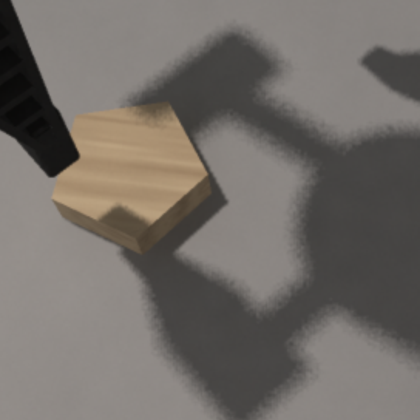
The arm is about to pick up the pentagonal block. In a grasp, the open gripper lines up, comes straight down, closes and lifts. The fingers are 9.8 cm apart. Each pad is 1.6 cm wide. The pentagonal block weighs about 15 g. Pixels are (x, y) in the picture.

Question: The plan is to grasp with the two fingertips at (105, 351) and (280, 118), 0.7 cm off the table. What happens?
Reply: A finger catches its edge, and pushes it aside.
